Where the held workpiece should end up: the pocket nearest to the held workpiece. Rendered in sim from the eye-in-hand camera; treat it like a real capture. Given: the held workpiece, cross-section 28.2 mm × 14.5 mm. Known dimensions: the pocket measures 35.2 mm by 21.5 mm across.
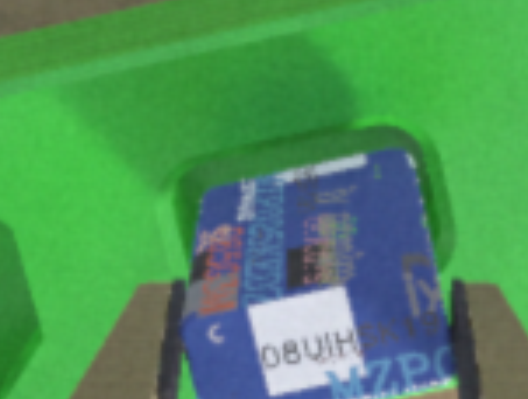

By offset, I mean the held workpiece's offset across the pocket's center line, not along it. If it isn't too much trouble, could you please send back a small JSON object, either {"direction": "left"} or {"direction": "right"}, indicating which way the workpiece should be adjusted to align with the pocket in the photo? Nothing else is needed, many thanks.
{"direction": "left"}
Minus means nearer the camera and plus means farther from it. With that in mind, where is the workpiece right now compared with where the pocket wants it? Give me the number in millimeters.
-3 mm
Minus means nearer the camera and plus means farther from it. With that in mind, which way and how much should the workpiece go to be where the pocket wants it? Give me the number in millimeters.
+3 mm
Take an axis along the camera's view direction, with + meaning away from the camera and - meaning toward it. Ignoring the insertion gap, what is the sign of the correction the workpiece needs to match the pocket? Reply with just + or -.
+
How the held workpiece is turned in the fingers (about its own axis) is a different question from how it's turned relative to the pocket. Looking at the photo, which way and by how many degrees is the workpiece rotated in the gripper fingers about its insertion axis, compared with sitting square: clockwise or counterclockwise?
counterclockwise, 13°
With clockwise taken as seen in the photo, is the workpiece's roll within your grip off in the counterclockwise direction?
Yes
